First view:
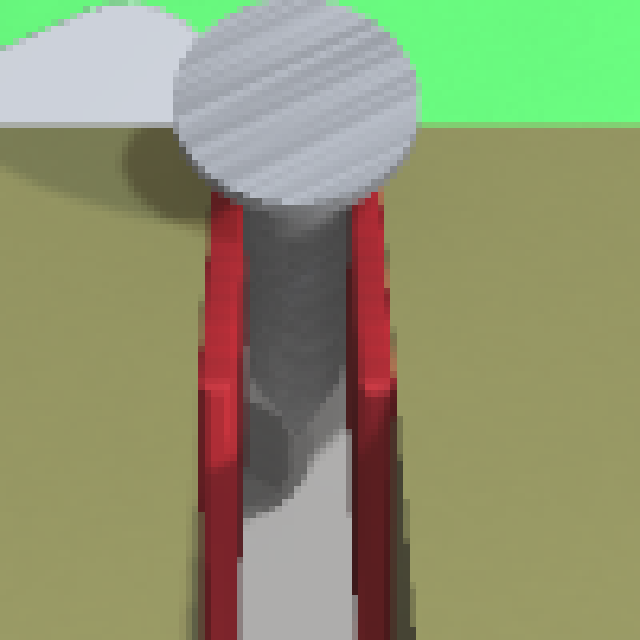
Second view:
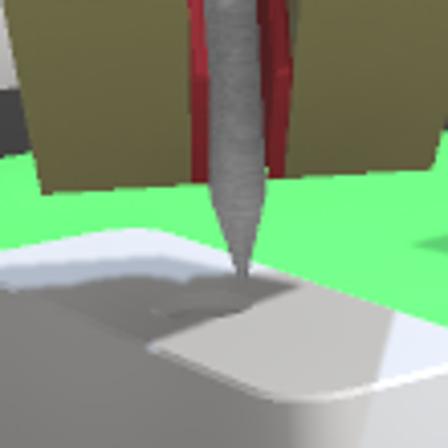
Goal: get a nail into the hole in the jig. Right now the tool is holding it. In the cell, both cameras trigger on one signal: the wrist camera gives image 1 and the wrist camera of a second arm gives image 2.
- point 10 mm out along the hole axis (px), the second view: (196, 200)
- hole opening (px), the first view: (231, 444)
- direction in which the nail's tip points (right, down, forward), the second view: [0.05, 0.98, 0.21]
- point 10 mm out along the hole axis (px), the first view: (227, 363)
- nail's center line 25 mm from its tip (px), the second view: (227, 10)
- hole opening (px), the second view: (203, 305)
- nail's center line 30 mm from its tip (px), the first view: (295, 143)
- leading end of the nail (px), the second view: (242, 278)
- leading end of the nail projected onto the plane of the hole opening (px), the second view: (244, 302)
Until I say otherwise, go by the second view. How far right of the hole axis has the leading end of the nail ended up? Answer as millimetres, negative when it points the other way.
4
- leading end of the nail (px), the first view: (296, 428)
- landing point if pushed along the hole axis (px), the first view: (296, 446)
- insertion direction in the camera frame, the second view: [0.05, 0.98, 0.21]
